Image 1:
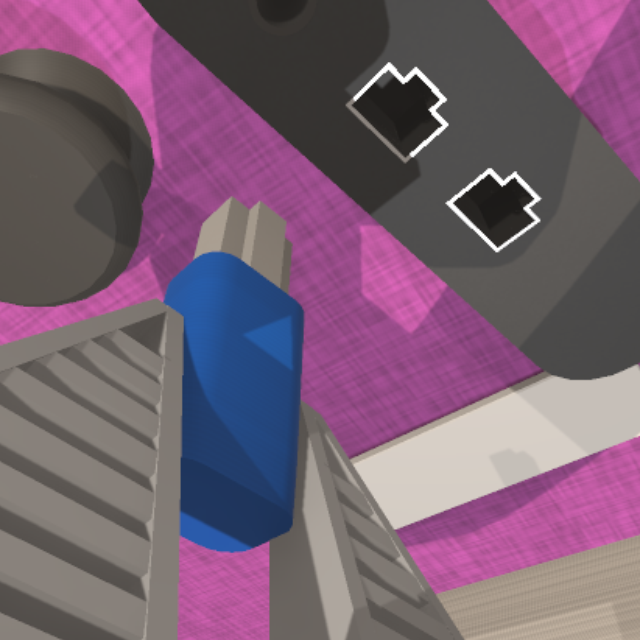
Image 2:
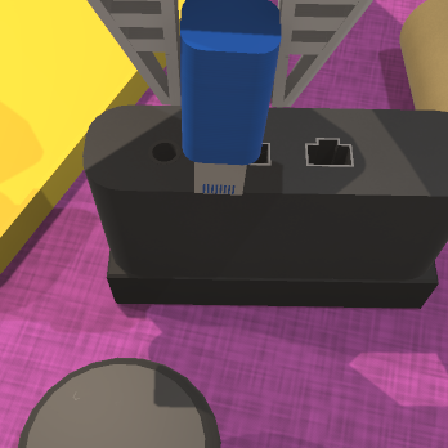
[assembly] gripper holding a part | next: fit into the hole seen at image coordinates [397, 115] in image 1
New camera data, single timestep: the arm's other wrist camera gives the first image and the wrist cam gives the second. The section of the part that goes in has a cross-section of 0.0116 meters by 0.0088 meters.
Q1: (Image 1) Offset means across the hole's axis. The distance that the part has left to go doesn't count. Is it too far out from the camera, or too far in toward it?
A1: Too far out from the camera, 9.5 mm.

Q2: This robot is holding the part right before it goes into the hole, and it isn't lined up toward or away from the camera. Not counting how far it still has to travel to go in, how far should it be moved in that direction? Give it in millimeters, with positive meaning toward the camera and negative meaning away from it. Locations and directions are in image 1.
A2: +9.5 mm

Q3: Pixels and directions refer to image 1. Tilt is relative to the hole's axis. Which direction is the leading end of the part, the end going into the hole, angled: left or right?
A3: right

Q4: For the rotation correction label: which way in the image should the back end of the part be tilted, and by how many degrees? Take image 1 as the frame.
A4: Right, 3°

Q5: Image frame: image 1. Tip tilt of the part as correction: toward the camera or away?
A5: As correction, the tip should be tilted 6° away from the camera.

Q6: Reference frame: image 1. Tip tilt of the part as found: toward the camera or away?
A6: As found, the tip is tilted 6° toward the camera.

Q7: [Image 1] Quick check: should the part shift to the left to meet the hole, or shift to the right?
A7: It should shift to the right.
